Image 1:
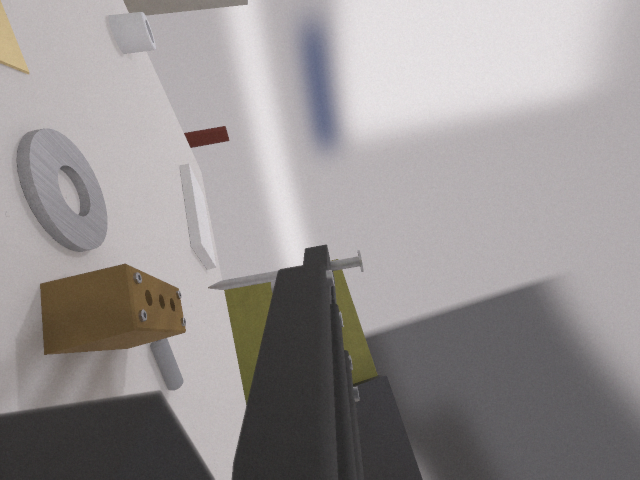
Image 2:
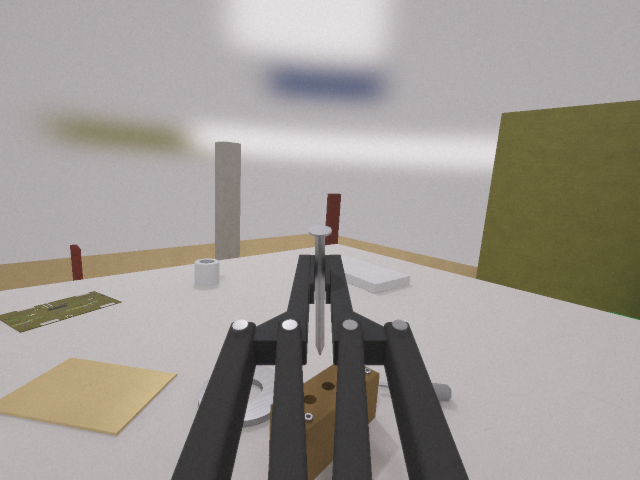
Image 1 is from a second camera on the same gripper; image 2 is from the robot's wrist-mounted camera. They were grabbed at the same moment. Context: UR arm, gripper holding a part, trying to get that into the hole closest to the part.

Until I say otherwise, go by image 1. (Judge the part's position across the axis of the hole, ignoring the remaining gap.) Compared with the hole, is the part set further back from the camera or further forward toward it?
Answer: Further back
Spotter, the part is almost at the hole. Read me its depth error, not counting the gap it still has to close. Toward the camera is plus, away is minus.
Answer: -4.2 mm
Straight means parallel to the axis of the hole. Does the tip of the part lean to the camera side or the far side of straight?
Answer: It leans to the far side, by 15°.
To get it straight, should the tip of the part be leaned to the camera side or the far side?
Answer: Lean it 15° to the camera side.
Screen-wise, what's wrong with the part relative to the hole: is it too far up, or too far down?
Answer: It's too far down on the screen.
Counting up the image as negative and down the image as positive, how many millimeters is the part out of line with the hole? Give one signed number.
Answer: +2.2 mm
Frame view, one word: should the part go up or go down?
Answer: up
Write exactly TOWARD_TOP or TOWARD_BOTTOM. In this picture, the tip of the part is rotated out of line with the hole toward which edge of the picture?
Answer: TOWARD_TOP
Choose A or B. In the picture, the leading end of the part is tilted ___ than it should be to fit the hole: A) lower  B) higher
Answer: B
